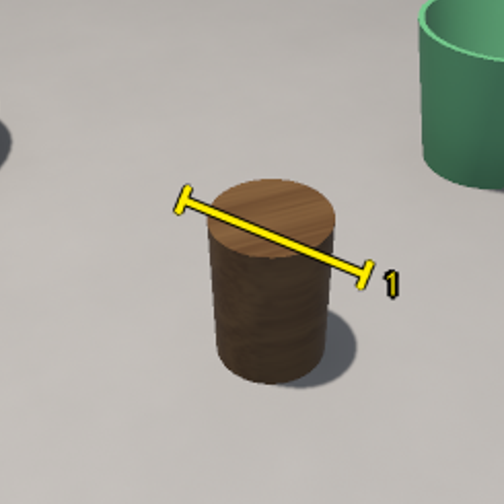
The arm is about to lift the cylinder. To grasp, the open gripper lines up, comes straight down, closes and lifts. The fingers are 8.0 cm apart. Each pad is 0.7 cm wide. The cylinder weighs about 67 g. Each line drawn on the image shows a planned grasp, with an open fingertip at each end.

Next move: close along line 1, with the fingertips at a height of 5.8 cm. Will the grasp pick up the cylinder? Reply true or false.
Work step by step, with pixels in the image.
Open fingertips: (183, 199) and (365, 274)
Way in: clear.
The fingers overlap it by 0.9 cm from their tips.
Width at the pads: 4.5 cm
Once gripped, the pads press on it head-on.
Weight: about 67 g
Center of mass: (270, 284), 0.1 cm horizontally from the middle of where it's gripped
The pads can hold that.
Answer: true
